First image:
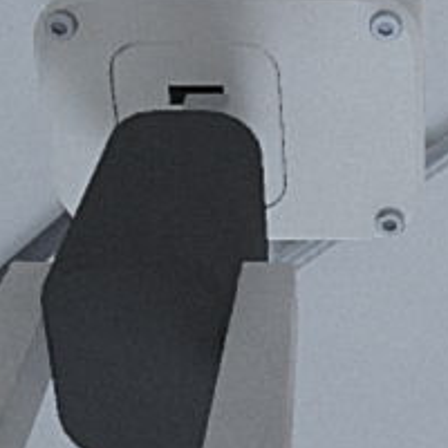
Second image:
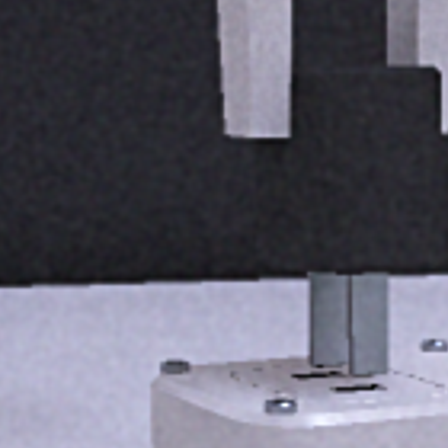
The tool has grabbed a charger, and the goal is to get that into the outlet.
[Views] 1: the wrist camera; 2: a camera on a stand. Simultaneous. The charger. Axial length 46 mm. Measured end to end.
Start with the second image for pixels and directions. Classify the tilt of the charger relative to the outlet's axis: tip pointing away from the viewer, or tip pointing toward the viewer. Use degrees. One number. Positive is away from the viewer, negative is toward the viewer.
-3
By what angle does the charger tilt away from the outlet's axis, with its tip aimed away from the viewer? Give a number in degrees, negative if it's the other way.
-3
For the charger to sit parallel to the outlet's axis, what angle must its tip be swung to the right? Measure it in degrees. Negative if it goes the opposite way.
-1
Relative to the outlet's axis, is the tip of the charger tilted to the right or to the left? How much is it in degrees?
right, 1°
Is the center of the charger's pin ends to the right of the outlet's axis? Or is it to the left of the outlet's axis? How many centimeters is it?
right, 0.2 cm
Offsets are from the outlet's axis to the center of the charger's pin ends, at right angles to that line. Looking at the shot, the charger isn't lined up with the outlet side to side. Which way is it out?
Right
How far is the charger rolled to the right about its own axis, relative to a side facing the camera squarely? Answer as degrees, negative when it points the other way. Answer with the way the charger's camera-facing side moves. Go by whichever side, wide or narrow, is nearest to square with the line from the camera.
29
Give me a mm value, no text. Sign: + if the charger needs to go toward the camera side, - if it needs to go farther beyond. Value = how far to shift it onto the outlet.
1
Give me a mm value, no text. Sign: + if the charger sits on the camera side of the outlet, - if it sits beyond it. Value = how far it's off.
-1
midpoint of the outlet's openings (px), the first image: (199, 129)
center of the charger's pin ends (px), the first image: (211, 133)
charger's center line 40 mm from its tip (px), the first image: (151, 327)
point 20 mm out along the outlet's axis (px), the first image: (172, 219)
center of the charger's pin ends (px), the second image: (348, 370)
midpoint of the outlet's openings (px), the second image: (337, 381)
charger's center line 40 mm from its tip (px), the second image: (345, 110)
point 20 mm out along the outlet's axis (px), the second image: (339, 252)
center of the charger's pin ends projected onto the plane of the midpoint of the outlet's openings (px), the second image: (348, 380)
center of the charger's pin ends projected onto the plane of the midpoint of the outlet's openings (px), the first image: (213, 127)
